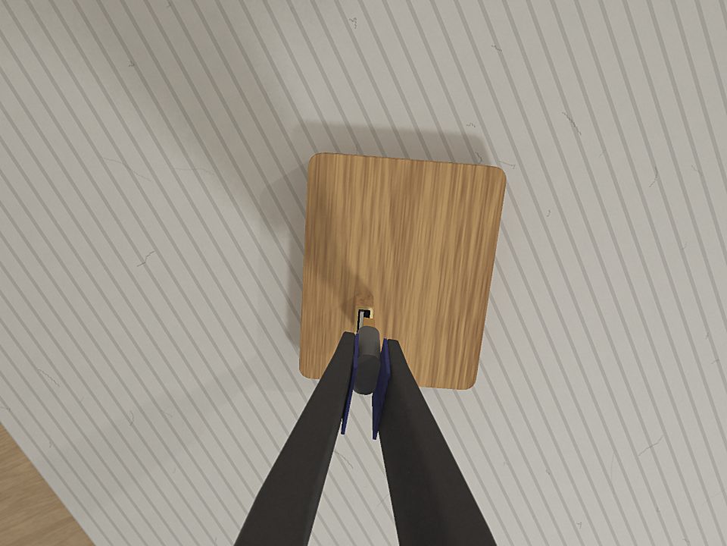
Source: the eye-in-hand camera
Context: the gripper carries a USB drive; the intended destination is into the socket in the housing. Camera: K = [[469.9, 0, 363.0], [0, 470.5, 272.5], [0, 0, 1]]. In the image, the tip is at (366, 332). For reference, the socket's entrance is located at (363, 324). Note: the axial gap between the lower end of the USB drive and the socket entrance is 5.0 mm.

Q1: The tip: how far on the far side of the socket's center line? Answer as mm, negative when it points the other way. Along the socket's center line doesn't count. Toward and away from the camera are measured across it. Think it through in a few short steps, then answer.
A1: Tip at (366, 332), socket at (363, 324)
Gap along the axis ≈ 5.0 mm
Pushed straight in, it lands at (366, 327)
Its miss has a component of 3.3 px away from the camera
Scale that way ≈ 2.33 px/mm
Offset = 3.3 / 2.33 = 1.4 mm
So: 1.4
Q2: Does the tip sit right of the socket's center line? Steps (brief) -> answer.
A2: Tip at (366, 332), socket at (363, 324)
Gap along the axis ≈ 5.0 mm
Pushed straight in, it lands at (366, 327)
Its miss has a component of 3.1 px right
Scale that way ≈ 2.49 px/mm
Offset = 3.1 / 2.49 = 1.2 mm
So: Yes
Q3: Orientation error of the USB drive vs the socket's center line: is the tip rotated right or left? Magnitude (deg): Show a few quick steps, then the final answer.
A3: Tip at (366, 332)
30 mm back along its center line: (366, 366)
If it were straight, that would be at (366, 366)
The difference has a component of 0.0 px left
At about 3.02 px/mm, that's 0.0 / 3.02 = 0.0 mm
Its tail end leans asin(0.0 / 30) = 0° that way
So: 0 deg
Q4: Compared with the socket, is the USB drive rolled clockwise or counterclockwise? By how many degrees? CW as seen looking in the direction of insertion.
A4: Clockwise, 6 deg
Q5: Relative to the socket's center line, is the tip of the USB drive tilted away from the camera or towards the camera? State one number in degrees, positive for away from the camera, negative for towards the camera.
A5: 0
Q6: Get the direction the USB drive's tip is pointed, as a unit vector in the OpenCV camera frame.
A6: [0.01, -0.26, 0.97]
